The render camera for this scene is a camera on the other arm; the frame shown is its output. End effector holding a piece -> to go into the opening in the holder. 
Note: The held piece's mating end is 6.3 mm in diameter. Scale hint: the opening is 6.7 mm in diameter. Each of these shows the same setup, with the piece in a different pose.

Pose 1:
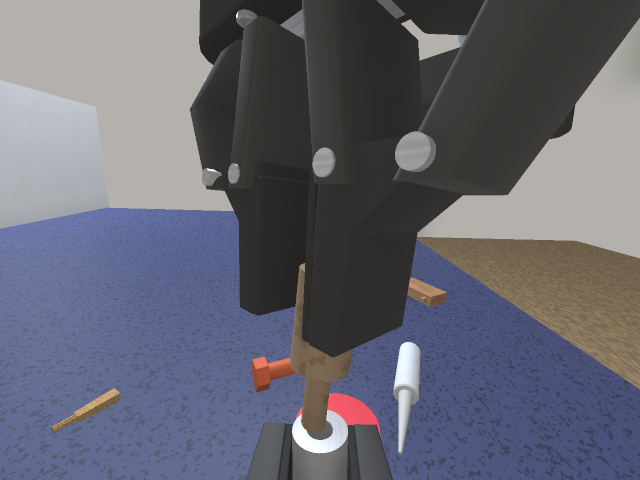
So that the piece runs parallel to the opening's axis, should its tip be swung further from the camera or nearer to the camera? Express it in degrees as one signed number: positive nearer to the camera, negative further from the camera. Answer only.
-0.2
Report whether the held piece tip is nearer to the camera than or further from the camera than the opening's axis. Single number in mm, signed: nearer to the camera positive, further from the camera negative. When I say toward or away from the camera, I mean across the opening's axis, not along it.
2.6
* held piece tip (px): [313, 423]

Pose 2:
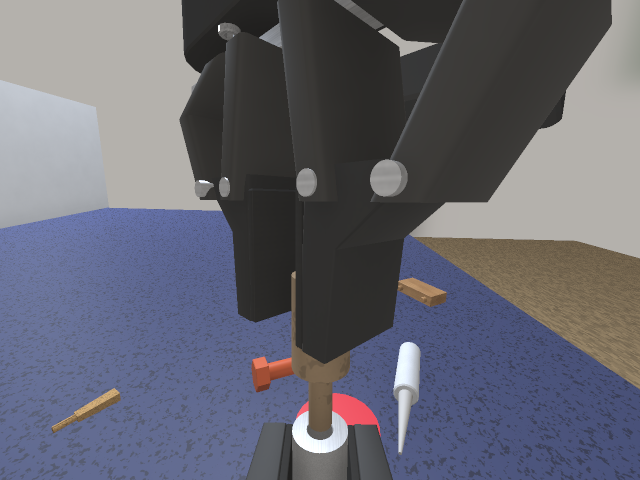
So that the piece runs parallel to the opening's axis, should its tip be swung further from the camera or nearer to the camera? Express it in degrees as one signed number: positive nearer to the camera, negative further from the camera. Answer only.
0.0
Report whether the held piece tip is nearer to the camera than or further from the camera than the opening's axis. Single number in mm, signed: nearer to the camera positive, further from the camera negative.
0.0
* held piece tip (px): [320, 422]

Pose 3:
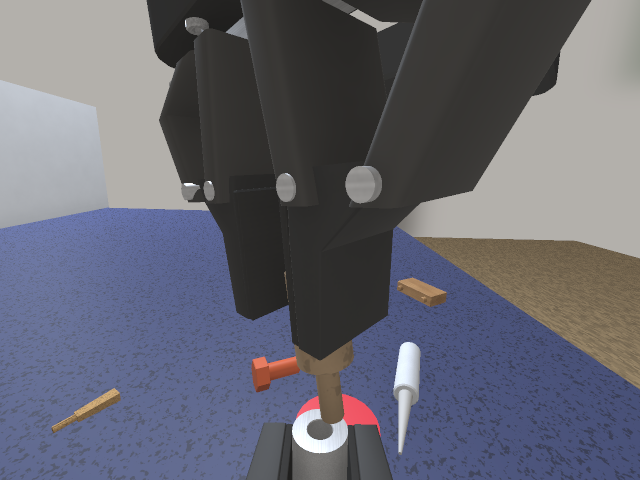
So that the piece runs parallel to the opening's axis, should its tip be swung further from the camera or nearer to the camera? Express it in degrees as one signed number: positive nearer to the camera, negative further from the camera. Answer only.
-0.7
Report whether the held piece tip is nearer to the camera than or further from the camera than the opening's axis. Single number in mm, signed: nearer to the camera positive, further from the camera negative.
-1.0
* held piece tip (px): [332, 415]

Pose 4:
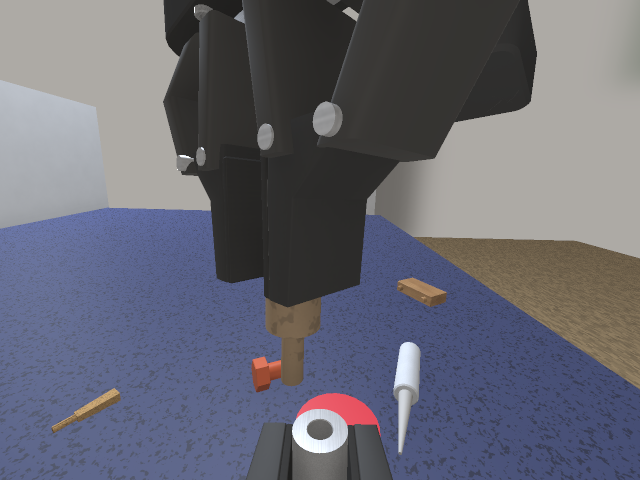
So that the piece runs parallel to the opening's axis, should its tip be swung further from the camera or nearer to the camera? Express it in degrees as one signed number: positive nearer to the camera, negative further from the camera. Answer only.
1.4
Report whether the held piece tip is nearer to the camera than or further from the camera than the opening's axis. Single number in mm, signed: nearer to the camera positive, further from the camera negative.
-6.7
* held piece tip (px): [292, 379]

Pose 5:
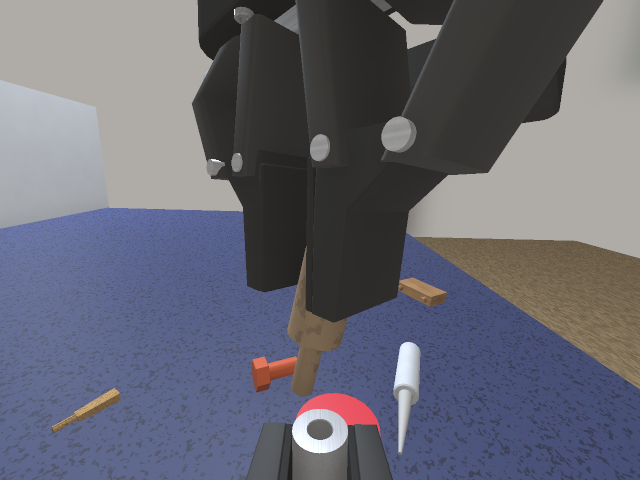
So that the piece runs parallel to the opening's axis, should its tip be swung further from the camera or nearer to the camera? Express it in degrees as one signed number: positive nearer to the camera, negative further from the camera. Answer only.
1.5
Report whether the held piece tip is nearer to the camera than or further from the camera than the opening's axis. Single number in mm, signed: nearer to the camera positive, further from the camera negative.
-5.1
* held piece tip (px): [301, 388]

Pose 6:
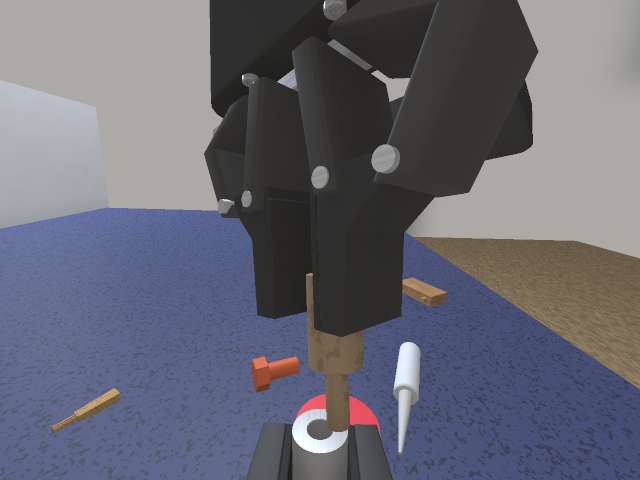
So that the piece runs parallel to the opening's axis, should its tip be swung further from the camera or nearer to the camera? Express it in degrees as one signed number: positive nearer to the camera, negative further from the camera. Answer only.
-9.8
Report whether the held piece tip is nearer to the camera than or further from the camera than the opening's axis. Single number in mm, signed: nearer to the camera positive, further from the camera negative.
-0.8
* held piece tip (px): [338, 425]

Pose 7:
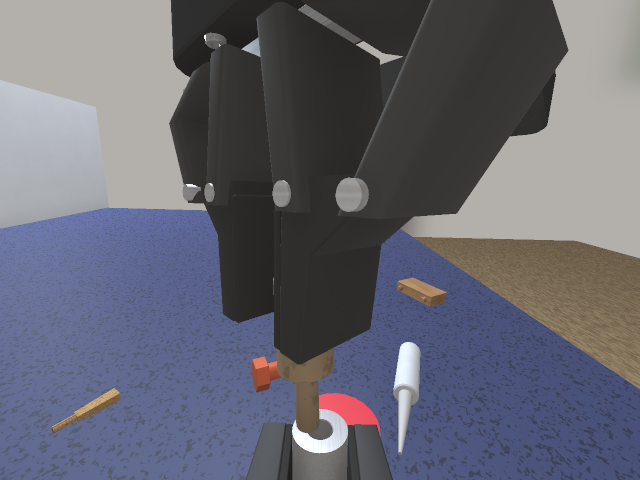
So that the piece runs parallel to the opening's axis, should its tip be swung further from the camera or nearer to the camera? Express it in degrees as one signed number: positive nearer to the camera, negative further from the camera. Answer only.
-2.6
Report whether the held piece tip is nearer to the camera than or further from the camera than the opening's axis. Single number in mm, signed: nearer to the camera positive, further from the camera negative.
-1.1
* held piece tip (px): [308, 424]

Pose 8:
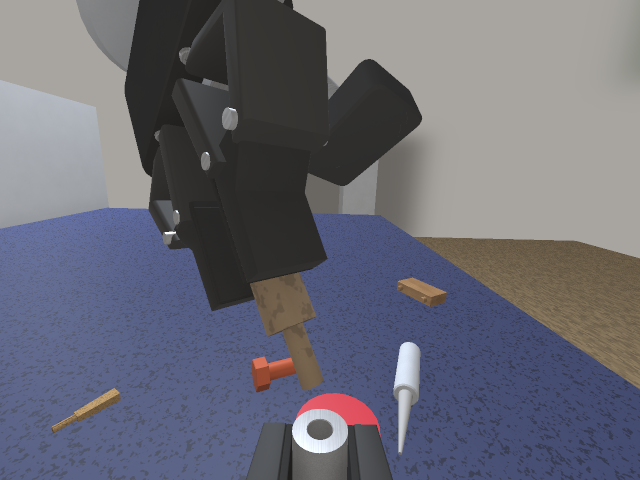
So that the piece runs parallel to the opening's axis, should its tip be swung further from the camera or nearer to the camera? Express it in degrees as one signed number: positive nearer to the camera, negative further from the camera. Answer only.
-24.4
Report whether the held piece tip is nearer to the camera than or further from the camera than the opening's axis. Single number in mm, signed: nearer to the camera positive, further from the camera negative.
-2.6
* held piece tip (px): [313, 385]
